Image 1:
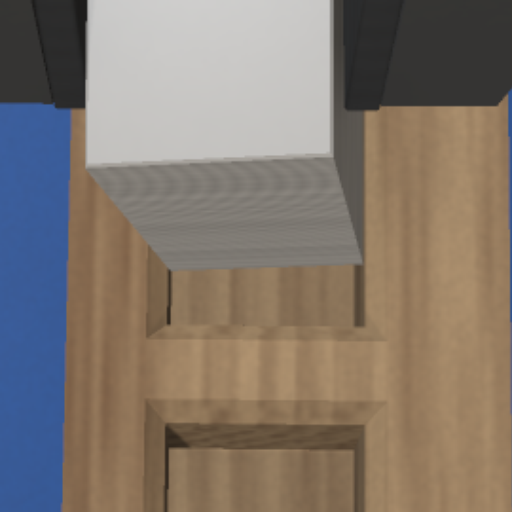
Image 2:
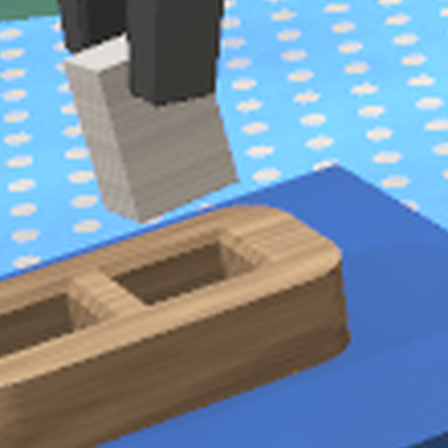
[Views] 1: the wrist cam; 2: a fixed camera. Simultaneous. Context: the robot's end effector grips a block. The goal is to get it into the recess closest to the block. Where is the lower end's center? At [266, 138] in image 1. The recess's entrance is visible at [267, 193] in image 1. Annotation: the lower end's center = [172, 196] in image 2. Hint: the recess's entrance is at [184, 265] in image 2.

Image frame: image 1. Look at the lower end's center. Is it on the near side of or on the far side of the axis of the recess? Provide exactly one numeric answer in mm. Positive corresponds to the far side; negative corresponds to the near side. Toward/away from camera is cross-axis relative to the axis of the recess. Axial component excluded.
-0.5
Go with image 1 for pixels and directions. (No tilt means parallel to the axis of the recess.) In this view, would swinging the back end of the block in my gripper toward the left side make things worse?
Yes
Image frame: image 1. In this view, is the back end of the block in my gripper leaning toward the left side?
Yes
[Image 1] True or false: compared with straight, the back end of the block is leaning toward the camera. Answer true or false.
true
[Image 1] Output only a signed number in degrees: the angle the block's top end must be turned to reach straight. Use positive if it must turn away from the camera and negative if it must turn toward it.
6
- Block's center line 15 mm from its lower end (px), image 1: [237, 67]
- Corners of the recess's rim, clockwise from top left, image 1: [170, 68], [367, 70], [367, 321], [166, 319]
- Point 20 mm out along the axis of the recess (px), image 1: [278, 90]
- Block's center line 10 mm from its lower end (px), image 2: [156, 140]
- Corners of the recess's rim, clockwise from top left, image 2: [107, 268], [217, 231], [262, 262], [151, 300]
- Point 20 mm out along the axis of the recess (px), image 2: [171, 156]
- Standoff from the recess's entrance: 12.7 mm
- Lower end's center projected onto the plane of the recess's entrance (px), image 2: [180, 265]
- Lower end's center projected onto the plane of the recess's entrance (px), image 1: [260, 199]
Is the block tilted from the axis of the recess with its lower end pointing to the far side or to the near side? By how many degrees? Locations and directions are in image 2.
6 degrees to the near side
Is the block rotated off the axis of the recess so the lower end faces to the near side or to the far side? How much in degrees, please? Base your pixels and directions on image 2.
6 degrees to the near side
